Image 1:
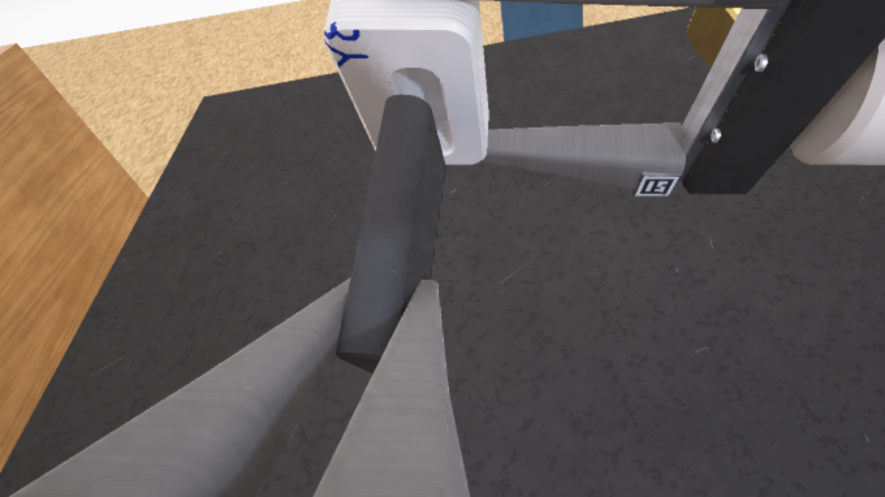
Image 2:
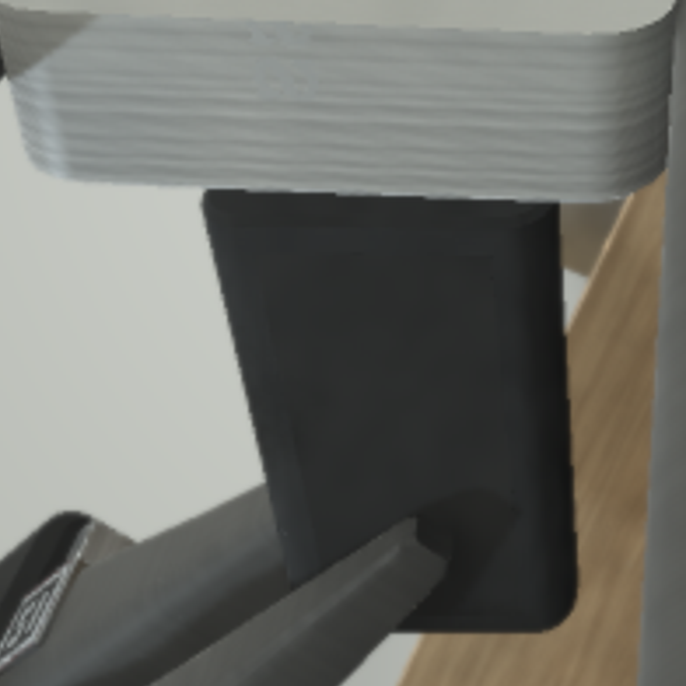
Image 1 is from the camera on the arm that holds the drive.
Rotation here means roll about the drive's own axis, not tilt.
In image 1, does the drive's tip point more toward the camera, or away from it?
Away
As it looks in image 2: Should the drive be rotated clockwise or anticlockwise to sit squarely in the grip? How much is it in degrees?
2° anticlockwise
